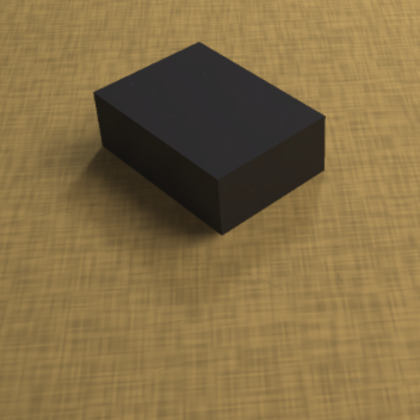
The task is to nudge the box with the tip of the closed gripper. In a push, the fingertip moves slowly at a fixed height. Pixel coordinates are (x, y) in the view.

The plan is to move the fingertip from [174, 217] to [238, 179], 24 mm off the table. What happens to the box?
It slides, and turns counterclockwise by about 15° (seen from above).
